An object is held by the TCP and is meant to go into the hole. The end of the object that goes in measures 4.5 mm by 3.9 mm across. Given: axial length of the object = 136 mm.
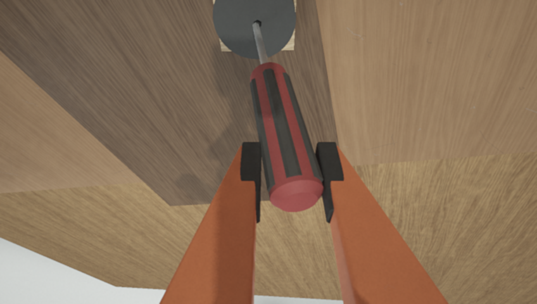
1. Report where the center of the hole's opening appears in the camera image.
(257,24)

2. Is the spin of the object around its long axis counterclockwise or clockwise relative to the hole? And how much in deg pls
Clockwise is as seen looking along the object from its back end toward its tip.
Can't tell exactly from this view: somewhere between 22° clockwise and 13° counterclockwise. A closer look or another angle would help.

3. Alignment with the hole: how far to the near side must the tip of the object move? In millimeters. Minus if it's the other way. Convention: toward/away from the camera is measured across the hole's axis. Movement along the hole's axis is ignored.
1

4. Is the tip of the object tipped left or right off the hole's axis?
left

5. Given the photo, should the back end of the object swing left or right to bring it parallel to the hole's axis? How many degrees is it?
9° left

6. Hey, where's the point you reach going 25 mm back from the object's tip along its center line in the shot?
(260,44)

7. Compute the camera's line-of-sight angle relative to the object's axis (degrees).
26

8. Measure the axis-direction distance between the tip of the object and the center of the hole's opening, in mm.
0

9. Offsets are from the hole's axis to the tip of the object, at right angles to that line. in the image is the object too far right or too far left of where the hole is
too far left

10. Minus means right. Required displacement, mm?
-1 mm

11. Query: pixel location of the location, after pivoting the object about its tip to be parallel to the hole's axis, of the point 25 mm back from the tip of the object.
(253,44)

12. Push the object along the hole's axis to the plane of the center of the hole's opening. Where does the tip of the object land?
(255,25)

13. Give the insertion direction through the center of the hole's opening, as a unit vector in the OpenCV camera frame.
[0.01, -0.76, 0.65]

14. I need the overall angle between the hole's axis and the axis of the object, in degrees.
9
